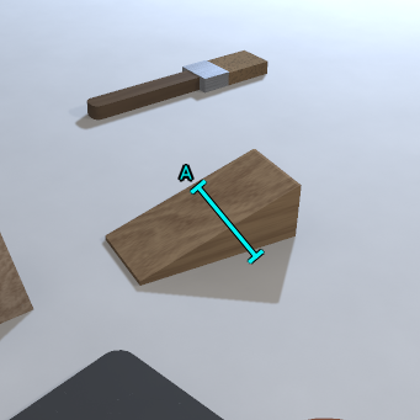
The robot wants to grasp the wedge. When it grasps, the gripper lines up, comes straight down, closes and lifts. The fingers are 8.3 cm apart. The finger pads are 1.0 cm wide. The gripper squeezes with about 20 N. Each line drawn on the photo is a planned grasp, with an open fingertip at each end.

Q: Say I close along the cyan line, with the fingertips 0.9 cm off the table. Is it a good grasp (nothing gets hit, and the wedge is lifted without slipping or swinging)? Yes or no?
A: Yes
